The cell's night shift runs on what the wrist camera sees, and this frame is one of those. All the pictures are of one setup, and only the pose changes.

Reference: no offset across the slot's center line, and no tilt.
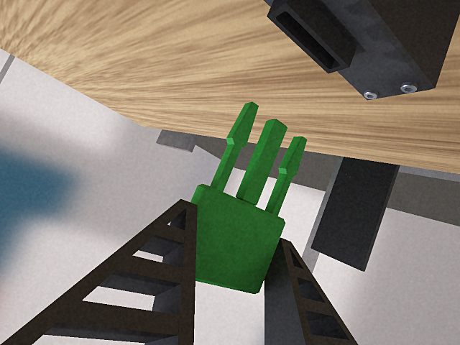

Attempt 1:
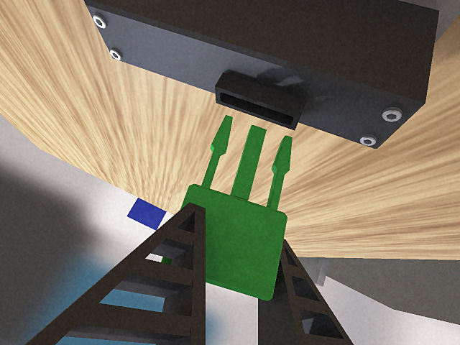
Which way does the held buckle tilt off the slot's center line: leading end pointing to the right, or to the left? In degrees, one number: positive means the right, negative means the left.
-8
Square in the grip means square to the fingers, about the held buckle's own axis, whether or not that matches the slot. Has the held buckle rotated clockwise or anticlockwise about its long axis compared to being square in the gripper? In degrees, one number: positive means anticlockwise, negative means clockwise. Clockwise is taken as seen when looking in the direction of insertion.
26
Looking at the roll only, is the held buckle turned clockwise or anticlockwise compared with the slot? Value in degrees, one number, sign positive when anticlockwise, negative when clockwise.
-10
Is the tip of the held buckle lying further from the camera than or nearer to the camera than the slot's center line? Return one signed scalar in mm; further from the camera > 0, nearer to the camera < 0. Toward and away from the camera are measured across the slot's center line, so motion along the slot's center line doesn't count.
0.4
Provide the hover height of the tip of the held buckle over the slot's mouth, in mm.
6.8

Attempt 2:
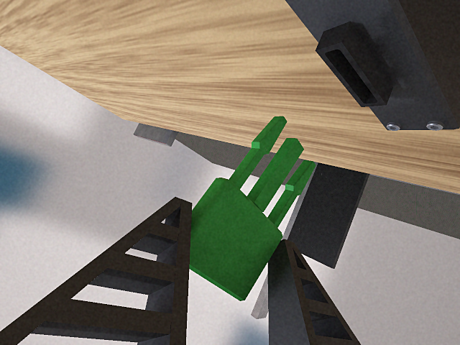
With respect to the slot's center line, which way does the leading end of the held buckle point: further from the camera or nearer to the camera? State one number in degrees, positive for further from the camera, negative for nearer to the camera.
11
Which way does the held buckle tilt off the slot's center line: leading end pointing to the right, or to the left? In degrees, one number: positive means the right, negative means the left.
9
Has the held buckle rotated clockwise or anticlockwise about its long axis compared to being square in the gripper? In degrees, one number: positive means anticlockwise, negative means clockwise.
-7
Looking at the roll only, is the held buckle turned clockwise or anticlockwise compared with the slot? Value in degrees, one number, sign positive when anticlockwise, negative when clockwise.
-1
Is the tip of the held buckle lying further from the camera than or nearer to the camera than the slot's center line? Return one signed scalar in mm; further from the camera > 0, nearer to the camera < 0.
4.7
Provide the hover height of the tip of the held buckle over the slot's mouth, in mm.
23.9

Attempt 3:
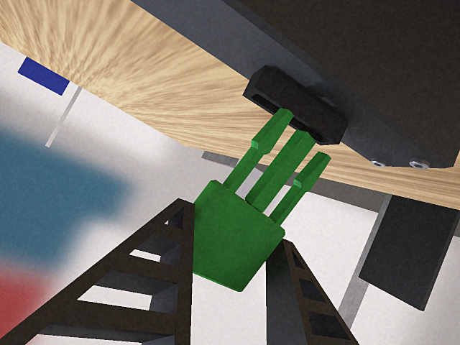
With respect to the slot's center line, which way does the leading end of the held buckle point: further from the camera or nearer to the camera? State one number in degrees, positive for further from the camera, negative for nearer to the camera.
-3
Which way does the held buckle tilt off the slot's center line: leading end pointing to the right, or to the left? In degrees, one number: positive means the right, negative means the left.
12
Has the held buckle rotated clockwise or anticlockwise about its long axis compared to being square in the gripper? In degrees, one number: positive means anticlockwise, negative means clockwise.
-3
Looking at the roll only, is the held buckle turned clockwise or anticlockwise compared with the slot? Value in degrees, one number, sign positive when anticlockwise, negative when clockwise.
-14
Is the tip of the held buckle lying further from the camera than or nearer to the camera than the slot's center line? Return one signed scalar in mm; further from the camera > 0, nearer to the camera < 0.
1.0
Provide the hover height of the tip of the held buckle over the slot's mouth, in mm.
1.9

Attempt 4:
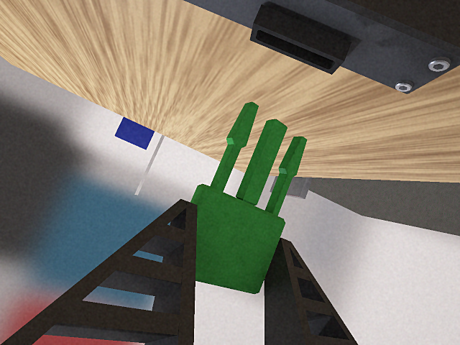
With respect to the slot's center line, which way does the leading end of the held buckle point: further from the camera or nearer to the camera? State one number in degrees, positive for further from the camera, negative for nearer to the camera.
0
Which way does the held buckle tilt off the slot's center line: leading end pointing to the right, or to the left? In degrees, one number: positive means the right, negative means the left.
0
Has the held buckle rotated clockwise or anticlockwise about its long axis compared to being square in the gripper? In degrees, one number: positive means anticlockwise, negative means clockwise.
0
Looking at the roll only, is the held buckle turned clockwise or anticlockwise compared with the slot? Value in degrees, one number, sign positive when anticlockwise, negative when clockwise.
-28
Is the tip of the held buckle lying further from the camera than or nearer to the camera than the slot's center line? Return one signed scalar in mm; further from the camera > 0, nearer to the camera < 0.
-2.2
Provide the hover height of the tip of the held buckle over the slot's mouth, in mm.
25.5

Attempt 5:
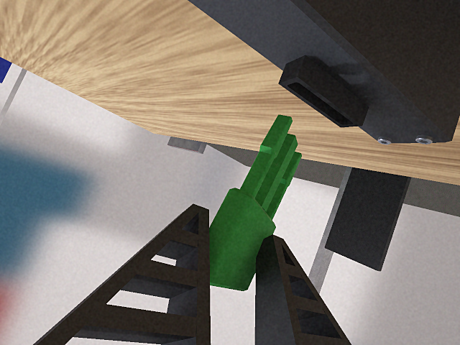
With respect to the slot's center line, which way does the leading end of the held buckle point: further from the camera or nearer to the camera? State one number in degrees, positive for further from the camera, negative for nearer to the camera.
10
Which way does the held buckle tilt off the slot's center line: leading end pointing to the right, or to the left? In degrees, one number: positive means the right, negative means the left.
4
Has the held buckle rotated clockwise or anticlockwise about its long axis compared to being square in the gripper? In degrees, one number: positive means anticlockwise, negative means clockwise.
-31
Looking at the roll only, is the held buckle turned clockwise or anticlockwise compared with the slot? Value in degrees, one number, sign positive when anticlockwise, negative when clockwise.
-33
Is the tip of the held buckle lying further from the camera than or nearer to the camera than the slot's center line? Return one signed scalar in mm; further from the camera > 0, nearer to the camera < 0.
2.7
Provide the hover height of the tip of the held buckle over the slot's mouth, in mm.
12.1

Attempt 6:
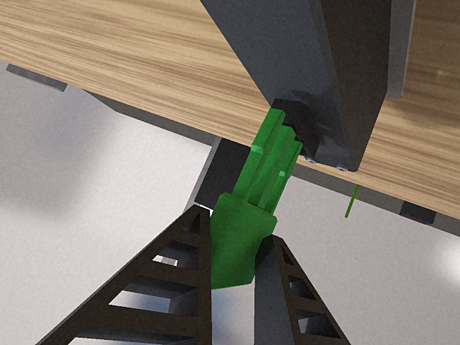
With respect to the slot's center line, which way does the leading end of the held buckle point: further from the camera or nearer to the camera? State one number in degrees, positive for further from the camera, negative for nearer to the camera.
0
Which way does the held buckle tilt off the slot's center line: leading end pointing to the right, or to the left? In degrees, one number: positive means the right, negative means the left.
1
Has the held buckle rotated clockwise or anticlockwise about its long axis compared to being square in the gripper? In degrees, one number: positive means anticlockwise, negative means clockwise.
-29
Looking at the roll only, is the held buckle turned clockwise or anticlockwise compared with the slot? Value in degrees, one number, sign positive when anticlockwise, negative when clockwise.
-1
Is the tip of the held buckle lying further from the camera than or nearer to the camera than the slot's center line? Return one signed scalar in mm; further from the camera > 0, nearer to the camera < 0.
-11.5
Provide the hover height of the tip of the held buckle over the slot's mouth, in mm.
0.7

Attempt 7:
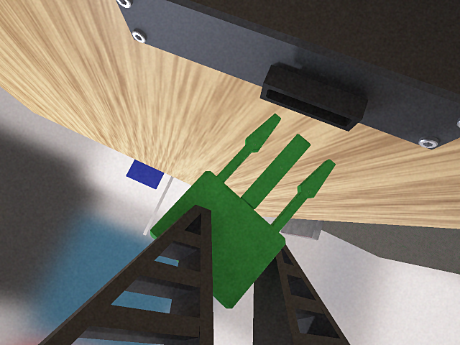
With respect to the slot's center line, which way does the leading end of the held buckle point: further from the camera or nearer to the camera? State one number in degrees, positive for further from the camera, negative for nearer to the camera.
0
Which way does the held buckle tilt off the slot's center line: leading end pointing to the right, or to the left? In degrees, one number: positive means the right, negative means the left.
20
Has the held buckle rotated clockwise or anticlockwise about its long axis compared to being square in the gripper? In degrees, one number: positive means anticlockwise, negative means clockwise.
33
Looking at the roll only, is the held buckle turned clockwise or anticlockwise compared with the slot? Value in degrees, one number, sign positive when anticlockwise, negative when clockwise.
-3
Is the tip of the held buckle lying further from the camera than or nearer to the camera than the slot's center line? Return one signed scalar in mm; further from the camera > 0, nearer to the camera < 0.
1.5
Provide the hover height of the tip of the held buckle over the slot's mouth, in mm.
10.0
